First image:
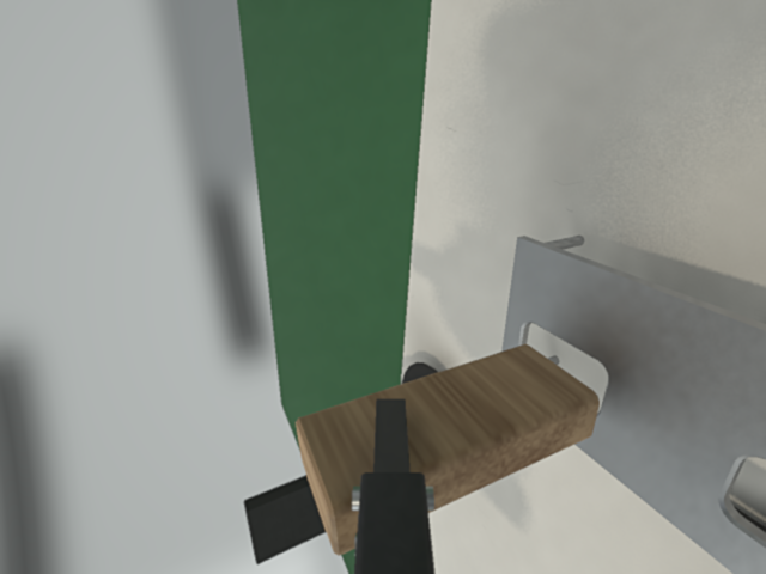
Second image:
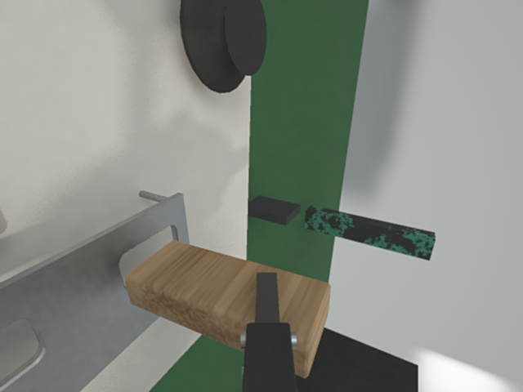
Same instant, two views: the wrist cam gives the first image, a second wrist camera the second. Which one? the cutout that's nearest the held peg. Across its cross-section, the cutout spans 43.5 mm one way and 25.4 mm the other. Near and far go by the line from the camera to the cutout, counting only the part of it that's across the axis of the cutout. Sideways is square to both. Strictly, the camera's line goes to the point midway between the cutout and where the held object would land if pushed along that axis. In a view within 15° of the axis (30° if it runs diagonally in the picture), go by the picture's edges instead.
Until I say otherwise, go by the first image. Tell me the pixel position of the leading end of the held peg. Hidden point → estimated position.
(555, 386)
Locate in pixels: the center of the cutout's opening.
(557, 366)
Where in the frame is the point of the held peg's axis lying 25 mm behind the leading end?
(506, 406)
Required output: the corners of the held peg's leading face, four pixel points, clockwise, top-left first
(525, 343), (600, 395), (590, 437), (520, 379)
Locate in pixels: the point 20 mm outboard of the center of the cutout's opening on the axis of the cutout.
(522, 380)
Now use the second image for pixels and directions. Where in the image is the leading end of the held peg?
(154, 269)
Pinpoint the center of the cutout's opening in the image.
(152, 255)
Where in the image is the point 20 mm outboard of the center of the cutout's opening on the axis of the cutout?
(176, 265)
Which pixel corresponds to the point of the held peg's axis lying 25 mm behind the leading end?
(187, 281)
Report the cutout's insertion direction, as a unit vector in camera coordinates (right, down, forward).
[-0.88, -0.19, 0.43]
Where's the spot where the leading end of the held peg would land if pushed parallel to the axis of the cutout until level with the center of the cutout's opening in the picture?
(140, 264)
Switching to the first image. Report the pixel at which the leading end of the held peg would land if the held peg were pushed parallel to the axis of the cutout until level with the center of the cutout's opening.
(575, 378)
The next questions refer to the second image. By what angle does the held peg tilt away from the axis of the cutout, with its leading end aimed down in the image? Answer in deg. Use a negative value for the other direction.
3
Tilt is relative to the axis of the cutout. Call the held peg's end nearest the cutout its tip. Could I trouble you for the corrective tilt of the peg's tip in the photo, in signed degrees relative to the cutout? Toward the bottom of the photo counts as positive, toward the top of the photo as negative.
-3°
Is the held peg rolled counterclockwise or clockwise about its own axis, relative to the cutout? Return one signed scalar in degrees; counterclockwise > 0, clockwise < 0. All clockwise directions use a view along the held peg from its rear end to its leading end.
0
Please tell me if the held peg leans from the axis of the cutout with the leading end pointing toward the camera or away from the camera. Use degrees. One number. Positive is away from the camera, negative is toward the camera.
-1
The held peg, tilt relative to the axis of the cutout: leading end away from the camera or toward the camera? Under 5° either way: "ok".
ok
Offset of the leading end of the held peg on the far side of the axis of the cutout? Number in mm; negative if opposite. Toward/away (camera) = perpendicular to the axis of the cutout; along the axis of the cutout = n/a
-6
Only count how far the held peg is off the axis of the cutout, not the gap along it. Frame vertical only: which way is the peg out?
Toward the bottom
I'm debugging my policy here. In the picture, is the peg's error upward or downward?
Downward
